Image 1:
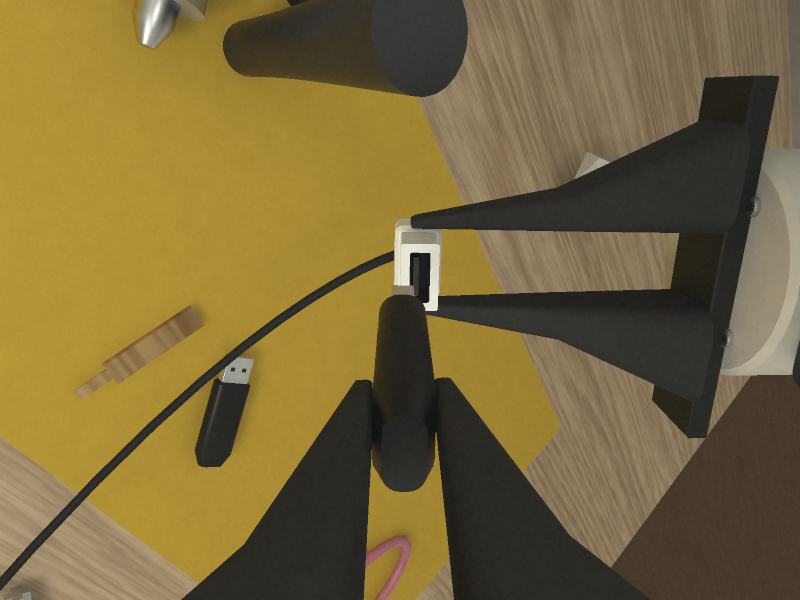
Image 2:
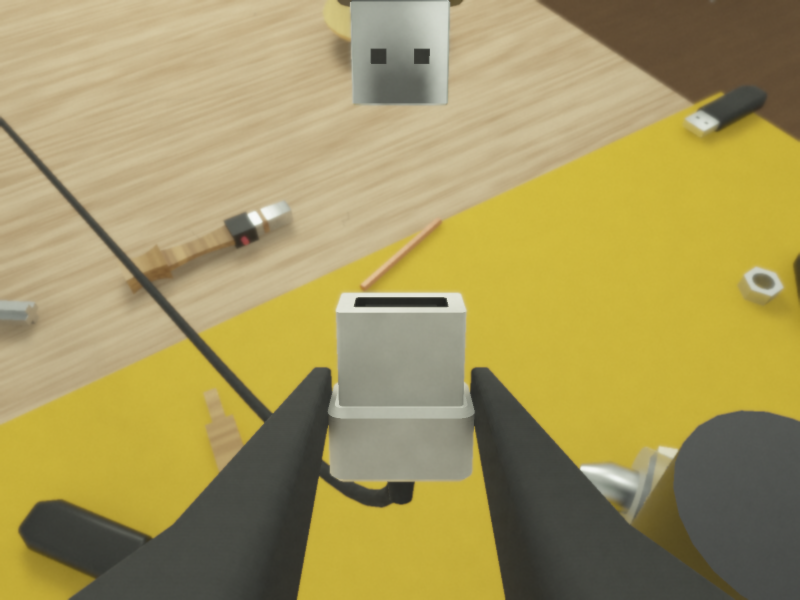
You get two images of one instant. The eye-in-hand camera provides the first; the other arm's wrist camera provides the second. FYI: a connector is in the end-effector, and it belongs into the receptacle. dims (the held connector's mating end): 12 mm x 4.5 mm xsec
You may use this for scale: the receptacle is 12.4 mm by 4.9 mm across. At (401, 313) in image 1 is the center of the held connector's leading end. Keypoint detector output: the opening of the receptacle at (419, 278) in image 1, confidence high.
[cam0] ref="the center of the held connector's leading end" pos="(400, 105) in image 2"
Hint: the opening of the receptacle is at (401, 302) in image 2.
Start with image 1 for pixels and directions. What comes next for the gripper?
Shift the connector 5 mm right. Then slide it straight in.
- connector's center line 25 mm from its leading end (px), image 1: (402, 365)
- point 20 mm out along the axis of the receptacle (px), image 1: (423, 305)
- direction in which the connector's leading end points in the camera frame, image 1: [-0.01, -0.33, 0.94]
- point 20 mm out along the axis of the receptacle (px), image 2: (401, 146)
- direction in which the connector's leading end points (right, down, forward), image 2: [0.00, 0.96, 0.29]
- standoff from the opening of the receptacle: 25 mm
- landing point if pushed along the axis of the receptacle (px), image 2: (400, 292)
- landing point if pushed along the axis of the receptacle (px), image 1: (400, 278)
